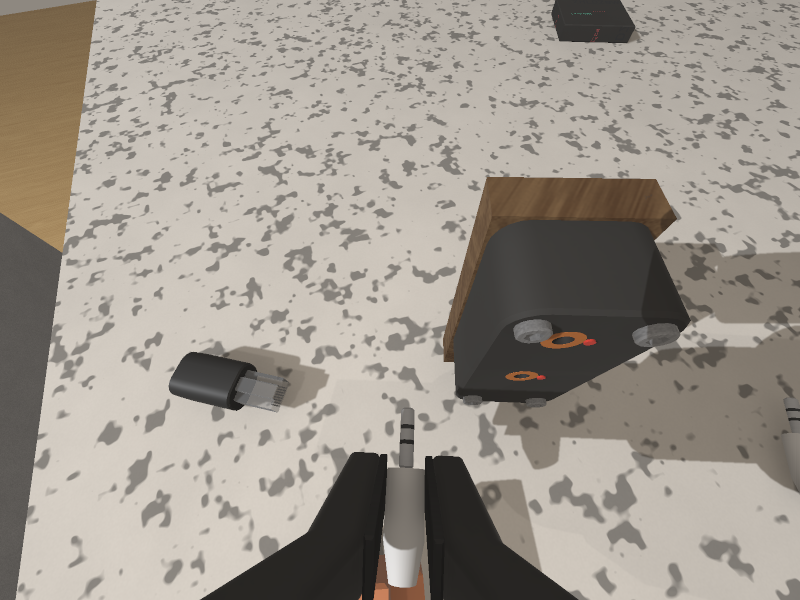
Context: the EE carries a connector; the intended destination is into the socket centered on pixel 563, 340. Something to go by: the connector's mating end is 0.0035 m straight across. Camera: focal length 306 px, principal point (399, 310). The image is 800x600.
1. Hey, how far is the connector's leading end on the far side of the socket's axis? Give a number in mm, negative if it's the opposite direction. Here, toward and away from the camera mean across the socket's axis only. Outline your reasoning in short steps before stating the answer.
Tip at (407, 408), socket at (563, 340)
Gap along the axis ≈ 7.5 mm
Pushed straight in, it lands at (408, 380)
Its miss has a component of 33.5 px away from the camera
Scale that way ≈ 1.41 px/mm
Offset = 33.5 / 1.41 = 23.8 mm
So: +23.8
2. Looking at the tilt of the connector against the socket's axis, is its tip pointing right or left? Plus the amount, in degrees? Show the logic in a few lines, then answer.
Tip at (407, 408)
30 mm back along its center line: (403, 553)
If it were straight, that would be at (403, 552)
The difference has a component of 0.0 px left
At about 4.6 px/mm, that's 0.0 / 4.6 = 0.0 mm
Its rear end leans asin(0.0 / 30) = 0° that way
So: 0°
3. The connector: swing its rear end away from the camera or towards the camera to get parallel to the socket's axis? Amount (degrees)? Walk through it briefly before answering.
If it were straight, the connector would be seen about 79° from end-on
It's seen about 78° from end-on
Its rear end leans 79 - 78 = 1° towards the camera, so its tip points away from the camera
So: 1° away
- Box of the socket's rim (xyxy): [551, 336, 574, 344]
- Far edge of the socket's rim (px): (560, 344)
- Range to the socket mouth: 6.4 cm
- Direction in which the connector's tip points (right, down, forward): [0.05, -0.87, 0.49]
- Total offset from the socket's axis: 41.1 mm
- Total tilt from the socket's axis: 1°
